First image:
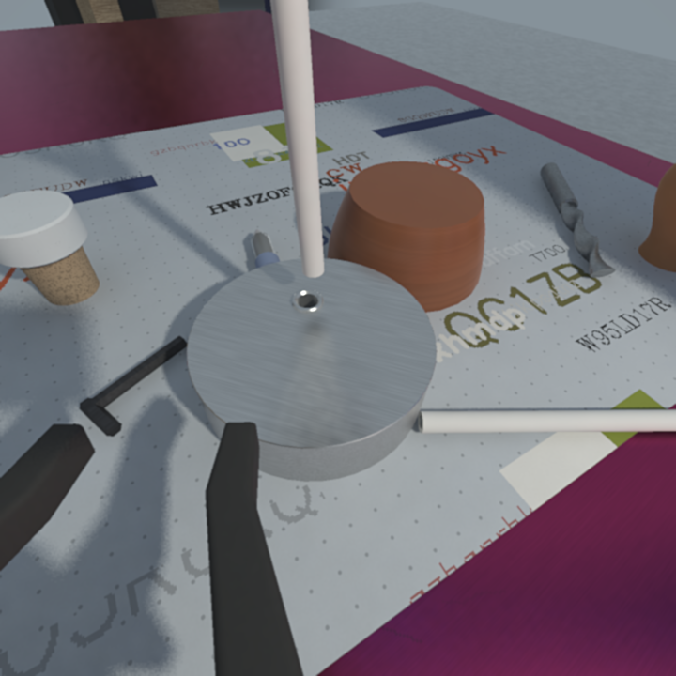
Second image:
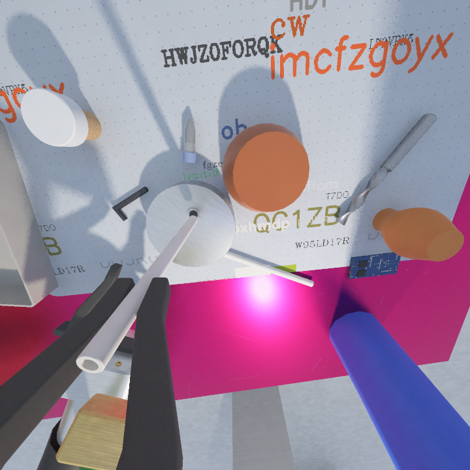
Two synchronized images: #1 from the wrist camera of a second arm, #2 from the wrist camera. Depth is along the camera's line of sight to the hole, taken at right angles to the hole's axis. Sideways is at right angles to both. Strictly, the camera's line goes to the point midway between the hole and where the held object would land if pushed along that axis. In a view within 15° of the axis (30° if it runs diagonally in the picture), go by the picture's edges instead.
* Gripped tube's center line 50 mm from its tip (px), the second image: [176, 243]
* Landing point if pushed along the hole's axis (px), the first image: [313, 298]
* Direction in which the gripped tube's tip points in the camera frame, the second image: [0.03, -0.40, 0.92]
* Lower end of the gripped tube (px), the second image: [193, 219]

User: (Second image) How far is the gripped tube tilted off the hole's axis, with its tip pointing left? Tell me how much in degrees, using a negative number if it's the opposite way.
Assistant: -3

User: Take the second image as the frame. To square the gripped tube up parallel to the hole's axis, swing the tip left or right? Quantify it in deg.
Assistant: Left, 3°
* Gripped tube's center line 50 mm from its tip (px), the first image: [300, 127]

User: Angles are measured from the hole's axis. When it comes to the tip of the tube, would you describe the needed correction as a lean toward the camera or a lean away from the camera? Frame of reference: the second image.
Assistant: Away

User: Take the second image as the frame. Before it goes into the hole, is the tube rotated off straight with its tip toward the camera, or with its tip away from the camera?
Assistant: It's rotated with its tip toward the camera.
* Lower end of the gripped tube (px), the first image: [313, 270]
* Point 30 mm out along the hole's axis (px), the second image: [186, 225]
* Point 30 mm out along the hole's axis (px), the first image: [304, 234]
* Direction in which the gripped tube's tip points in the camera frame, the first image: [0.02, 0.64, 0.77]
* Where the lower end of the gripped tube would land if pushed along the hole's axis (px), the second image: [195, 215]
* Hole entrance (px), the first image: [307, 299]
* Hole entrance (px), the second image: [193, 214]

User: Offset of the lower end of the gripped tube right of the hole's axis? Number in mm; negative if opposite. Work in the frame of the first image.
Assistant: +2.6
